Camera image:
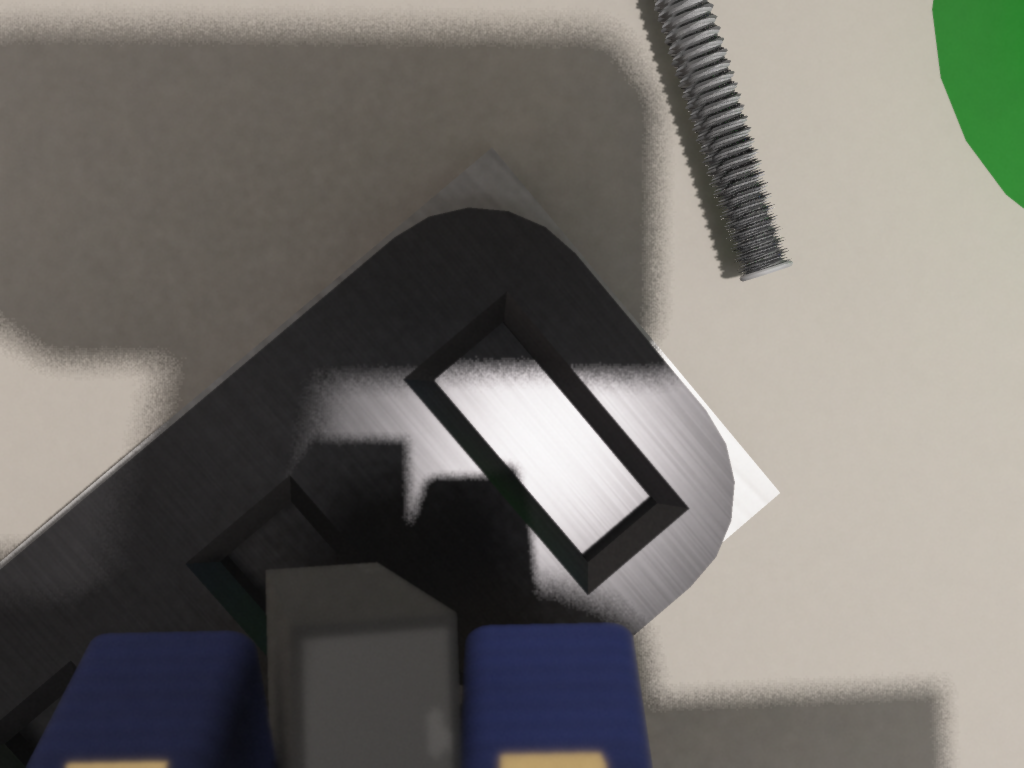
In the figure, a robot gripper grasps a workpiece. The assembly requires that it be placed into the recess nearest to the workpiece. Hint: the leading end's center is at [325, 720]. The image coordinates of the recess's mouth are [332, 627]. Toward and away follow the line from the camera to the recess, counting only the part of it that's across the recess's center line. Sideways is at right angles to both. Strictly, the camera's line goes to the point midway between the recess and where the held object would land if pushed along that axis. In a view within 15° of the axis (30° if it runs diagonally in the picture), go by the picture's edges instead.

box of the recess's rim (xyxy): [215, 504, 447, 748]
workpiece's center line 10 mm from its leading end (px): [340, 757]
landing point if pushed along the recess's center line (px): [358, 631]
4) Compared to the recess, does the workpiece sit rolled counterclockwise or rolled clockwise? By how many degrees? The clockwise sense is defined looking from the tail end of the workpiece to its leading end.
clockwise, 39 degrees
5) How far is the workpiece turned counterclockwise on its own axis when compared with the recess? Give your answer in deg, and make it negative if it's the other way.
-39
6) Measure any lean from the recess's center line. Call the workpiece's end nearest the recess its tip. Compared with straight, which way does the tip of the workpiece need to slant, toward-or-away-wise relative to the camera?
Toward the camera
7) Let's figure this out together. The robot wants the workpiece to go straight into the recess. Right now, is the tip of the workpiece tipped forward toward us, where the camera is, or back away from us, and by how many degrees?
Back away from us, 11 degrees.
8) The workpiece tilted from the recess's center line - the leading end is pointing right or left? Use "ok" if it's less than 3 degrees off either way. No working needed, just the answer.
left
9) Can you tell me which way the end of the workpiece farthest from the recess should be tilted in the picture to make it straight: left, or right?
Left
